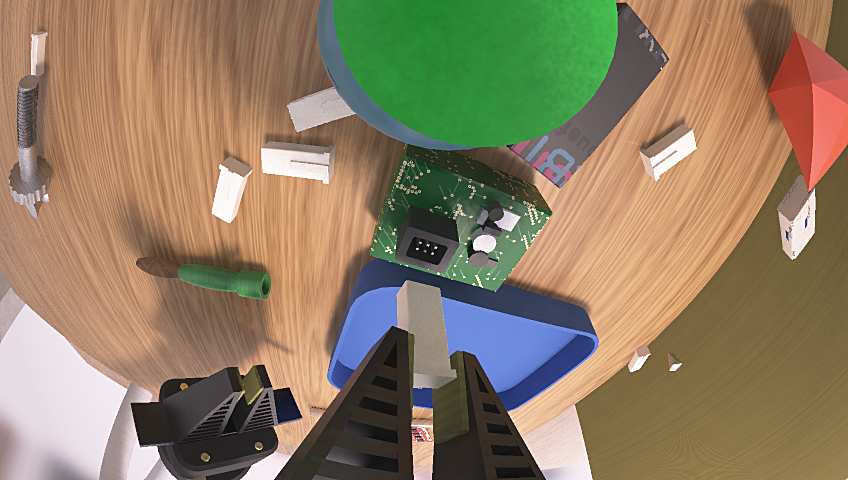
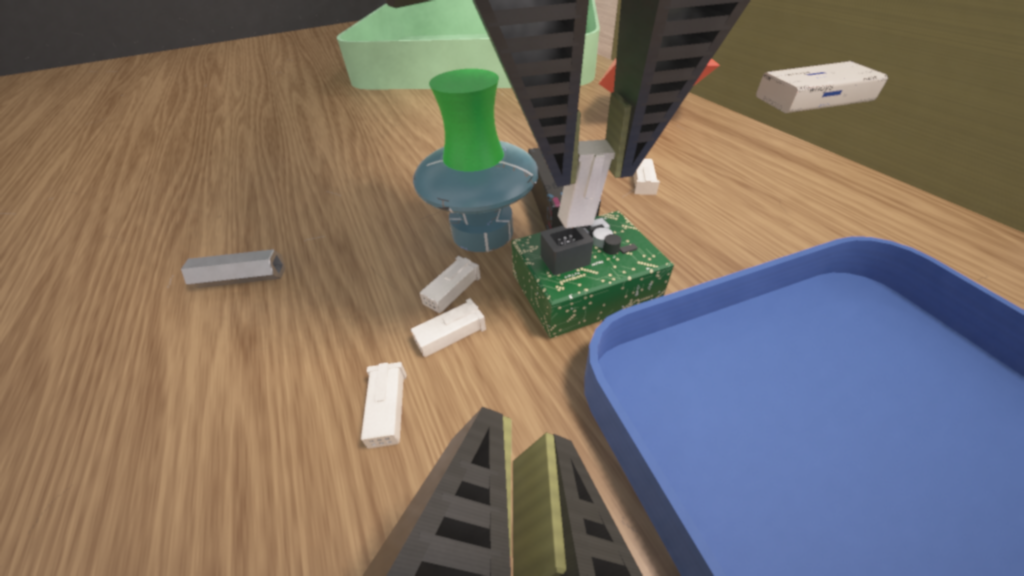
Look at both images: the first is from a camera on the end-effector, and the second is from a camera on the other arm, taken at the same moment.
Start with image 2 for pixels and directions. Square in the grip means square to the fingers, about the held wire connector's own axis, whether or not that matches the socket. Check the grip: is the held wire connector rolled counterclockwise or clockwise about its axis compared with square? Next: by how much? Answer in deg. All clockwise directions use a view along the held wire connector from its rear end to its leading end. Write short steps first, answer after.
Across its leading end, its midline runs from (561, 222) to (588, 218)
Square in the fingers, that would run from (560, 220) to (589, 219)
So it's rolled about 6° counterclockwise
So: Counterclockwise, 6 degrees
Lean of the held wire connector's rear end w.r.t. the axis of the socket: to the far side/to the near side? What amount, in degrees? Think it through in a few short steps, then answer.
Leading end at (575, 220)
20 mm back along its center line: (588, 168)
If it were straight, that would be at (579, 167)
The difference has a component of 0.0 px to the near side
At about 1.63 px/mm, that's 0.0 / 1.63 = 0.0 mm
Its rear end leans asin(0.0 / 20) = 0° that way
So: 0 degrees
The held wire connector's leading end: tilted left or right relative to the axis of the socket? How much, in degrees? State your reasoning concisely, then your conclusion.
Leading end at (575, 220)
20 mm back along its center line: (588, 168)
If it were straight, that would be at (579, 167)
The difference has a component of 8.5 px right
At about 3.28 px/mm, that's 8.5 / 3.28 = 2.6 mm
Its rear end leans asin(2.6 / 20) = 7° that way, so its leading end points left
So: Left, 7 degrees
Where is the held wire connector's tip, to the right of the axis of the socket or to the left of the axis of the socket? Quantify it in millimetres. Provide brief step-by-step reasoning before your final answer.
Leading end at (575, 220), socket at (566, 236)
Gap along the axis ≈ 11.3 mm
Pushed straight in, it lands at (573, 245)
Its miss has a component of 7.0 px right
Scale that way ≈ 2.72 px/mm
Offset = 7.0 / 2.72 = 2.6 mm
So: Right, 2.6 mm
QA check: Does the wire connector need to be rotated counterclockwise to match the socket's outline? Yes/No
Yes
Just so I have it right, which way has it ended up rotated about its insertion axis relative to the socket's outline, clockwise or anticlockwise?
Clockwise
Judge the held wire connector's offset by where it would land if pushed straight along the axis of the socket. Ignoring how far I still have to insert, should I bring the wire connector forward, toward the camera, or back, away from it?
I should bring it back.
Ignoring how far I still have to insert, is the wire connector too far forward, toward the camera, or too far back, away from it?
It's too far forward.
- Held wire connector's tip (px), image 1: (418, 291)
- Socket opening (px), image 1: (426, 251)
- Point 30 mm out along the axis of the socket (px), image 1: (426, 335)
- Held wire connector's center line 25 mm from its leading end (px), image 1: (425, 374)
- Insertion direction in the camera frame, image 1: [0.00, -0.60, 0.80]
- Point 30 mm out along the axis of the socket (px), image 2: (571, 162)
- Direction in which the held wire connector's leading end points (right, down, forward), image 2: [-0.08, 0.68, 0.73]
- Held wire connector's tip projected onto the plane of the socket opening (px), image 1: (418, 264)
